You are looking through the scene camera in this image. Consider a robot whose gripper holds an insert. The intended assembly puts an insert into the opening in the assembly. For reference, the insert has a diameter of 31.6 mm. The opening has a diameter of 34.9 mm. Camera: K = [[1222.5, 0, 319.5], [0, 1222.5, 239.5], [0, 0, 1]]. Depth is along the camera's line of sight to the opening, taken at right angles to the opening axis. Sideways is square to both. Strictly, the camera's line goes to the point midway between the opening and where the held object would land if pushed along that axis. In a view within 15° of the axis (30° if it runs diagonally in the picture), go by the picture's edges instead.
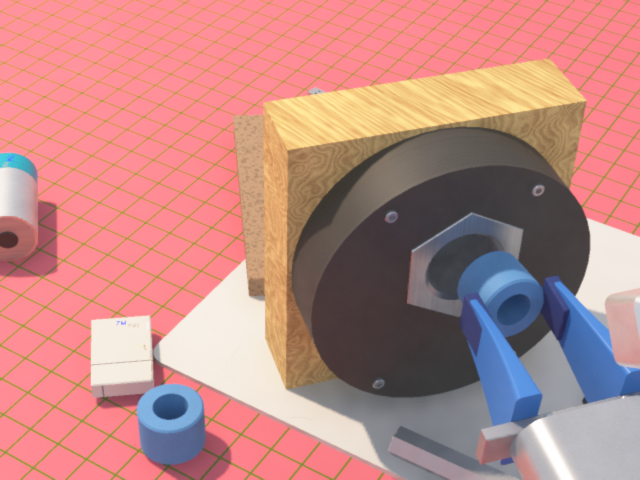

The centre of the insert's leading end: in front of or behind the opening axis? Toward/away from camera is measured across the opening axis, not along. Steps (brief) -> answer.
Leading end at (488, 280), opening at (465, 267)
Gap along the axis ≈ 8.2 mm
Pushed straight in, it lands at (481, 269)
Its miss has a component of 10.0 px away from the viewer
Scale that way ≈ 1.49 px/mm
Offset = 10.0 / 1.49 = 6.7 mm
So: behind

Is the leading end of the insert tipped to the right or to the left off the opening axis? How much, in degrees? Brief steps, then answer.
Leading end at (488, 280)
20 mm back along its center line: (510, 305)
If it were straight, that would be at (507, 309)
The difference has a component of 4.5 px to the right
At about 2.28 px/mm, that's 4.5 / 2.28 = 2.0 mm
Its rear end leans asin(2.0 / 20) = 6° that way, so its leading end points to the left
So: left, 6°

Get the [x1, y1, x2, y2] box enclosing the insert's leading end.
[457, 251, 519, 308]

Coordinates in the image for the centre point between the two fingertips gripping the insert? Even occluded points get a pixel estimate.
(508, 299)

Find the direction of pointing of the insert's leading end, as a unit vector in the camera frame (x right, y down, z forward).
[-0.37, -0.54, 0.76]
